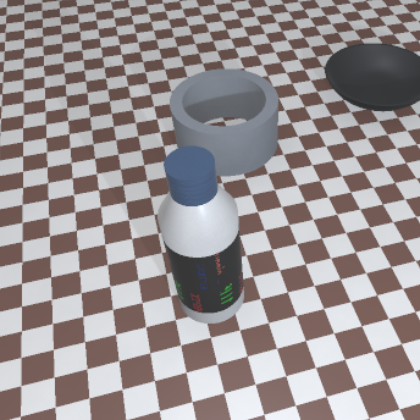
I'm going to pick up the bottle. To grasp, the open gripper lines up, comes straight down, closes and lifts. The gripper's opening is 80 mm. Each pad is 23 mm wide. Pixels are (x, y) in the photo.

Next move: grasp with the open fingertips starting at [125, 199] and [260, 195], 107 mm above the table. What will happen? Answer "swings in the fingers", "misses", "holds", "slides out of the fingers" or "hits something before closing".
holds
